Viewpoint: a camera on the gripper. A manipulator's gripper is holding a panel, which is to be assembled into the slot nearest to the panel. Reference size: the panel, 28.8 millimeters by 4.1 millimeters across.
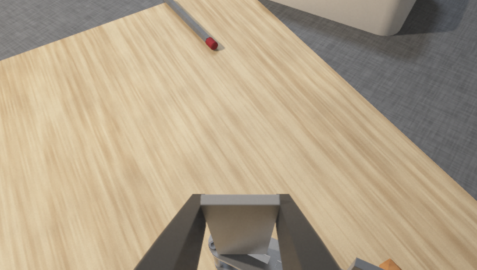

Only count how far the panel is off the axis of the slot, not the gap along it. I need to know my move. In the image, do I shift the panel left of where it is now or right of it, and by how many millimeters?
Right of it, 2.7 mm

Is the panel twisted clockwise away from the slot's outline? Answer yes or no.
No

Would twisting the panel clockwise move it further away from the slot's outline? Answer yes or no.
No

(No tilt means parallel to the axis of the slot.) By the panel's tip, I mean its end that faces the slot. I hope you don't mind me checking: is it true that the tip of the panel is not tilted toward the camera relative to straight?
Yes

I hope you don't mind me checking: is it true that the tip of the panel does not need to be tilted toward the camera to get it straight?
No
